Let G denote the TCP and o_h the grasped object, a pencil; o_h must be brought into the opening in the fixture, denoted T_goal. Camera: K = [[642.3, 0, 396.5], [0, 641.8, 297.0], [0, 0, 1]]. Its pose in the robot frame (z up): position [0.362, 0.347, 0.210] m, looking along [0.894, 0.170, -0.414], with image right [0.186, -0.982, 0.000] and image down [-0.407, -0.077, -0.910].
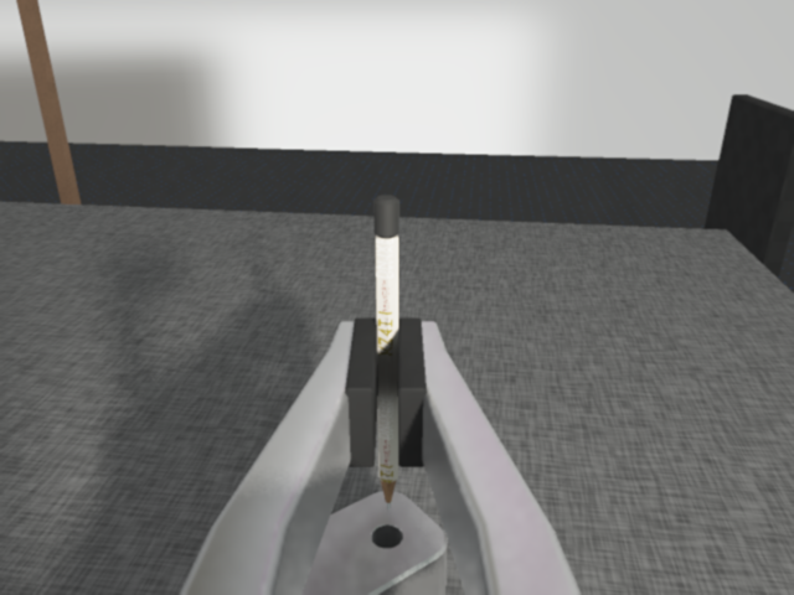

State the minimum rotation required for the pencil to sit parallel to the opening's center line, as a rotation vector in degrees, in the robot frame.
[0, 0, 0]
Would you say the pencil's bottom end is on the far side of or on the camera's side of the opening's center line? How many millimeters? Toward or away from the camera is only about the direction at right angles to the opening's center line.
Far side, 12.4 mm
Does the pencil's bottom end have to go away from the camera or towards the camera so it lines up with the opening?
Towards
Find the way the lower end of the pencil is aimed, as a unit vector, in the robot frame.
[0.00, 0.00, -1.00]
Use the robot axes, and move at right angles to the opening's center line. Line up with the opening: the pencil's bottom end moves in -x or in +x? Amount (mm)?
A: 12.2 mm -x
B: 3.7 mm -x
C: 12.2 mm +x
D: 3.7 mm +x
A
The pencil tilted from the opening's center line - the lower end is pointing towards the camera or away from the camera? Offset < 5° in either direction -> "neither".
neither
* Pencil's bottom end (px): [388, 509]
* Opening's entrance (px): [387, 536]
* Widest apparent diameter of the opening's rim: 31 px
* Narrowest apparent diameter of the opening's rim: 23 px
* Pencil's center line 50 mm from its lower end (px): [387, 387]
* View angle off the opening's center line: 45°
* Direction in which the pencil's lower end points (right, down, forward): [0.00, 0.91, 0.41]
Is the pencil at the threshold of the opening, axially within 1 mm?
Yes
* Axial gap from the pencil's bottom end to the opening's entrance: 0.1 mm
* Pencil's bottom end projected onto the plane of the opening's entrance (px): [388, 509]
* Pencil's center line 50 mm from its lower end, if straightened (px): [387, 387]
